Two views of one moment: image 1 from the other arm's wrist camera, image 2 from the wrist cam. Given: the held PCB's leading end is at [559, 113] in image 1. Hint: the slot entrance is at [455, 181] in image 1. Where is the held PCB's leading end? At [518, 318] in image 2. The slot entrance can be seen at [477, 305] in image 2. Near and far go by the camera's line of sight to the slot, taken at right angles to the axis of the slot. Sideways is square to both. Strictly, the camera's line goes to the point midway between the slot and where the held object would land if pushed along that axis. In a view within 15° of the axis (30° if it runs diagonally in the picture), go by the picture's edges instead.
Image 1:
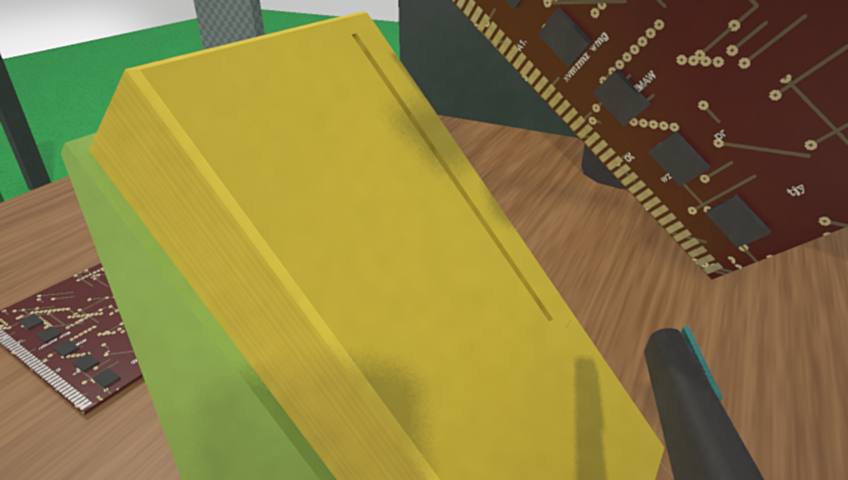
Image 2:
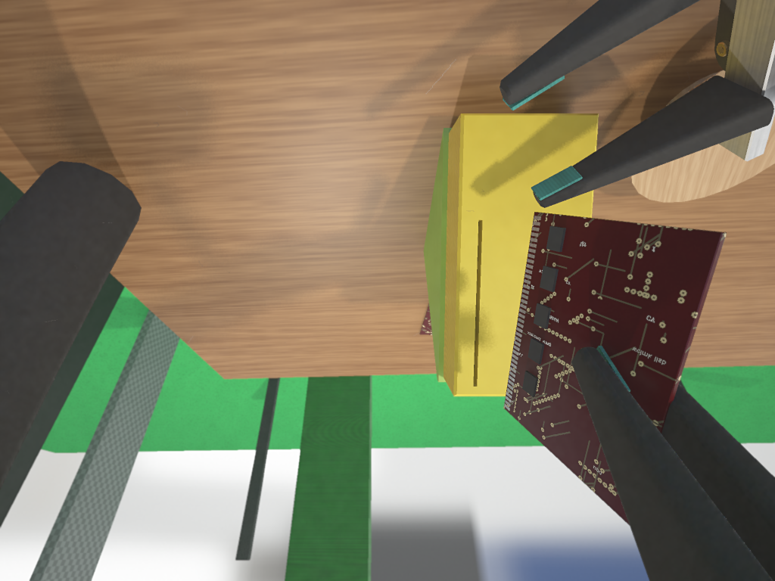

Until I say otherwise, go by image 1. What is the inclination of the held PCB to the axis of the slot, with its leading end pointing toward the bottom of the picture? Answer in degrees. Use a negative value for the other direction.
+10
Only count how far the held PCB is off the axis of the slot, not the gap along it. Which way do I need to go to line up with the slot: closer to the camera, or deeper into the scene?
Deeper into the scene.
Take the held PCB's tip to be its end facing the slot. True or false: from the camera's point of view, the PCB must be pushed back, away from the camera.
True
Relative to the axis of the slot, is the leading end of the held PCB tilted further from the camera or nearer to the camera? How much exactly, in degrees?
Further, 18°
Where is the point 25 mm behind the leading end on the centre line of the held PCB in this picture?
[648, 19]
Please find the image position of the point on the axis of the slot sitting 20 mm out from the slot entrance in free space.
[517, 140]
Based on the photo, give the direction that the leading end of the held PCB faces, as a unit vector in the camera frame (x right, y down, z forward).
[-0.32, 0.36, 0.87]
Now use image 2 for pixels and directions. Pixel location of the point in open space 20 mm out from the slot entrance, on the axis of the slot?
[490, 311]
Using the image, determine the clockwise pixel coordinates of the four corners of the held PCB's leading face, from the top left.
[533, 217], [536, 217], [507, 403], [503, 404]
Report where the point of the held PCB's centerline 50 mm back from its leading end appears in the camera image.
[640, 382]
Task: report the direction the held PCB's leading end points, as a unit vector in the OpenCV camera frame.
[-0.29, -0.29, 0.91]
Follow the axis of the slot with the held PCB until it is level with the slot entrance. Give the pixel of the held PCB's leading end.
[491, 305]
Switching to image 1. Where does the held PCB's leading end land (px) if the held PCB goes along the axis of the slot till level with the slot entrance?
[441, 191]
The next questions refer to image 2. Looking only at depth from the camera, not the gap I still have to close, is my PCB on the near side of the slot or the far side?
It's on the far side.
